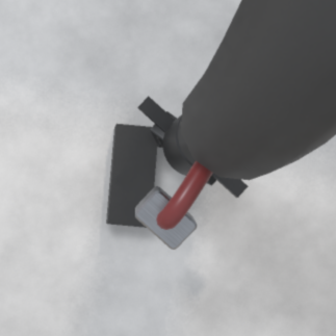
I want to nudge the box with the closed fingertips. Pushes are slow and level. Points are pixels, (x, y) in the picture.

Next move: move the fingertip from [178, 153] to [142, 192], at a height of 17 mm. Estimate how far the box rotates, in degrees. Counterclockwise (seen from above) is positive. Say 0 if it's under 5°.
-11
